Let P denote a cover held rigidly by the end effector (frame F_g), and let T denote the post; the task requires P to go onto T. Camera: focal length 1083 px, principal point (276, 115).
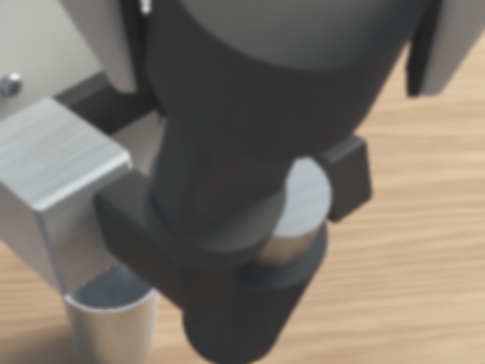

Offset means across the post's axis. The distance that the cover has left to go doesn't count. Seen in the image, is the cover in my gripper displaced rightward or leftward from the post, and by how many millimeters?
Leftward, 10.9 mm
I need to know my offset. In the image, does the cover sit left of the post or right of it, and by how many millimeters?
Left of it, 10.9 mm
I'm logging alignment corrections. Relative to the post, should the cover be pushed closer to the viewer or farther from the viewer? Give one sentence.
It should be pushed farther from the viewer.
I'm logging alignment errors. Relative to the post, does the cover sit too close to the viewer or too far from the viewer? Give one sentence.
It sits too close to the viewer.
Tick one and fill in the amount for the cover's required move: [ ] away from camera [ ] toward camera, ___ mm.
Away from camera, 8.2 mm
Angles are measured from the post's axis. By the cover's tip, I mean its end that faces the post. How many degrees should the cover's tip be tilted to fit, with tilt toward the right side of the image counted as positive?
2°
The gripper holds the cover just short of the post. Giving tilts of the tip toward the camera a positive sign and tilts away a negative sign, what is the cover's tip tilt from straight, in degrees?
+3°
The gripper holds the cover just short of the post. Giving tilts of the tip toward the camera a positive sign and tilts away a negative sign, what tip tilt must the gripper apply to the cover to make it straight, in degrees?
-3°
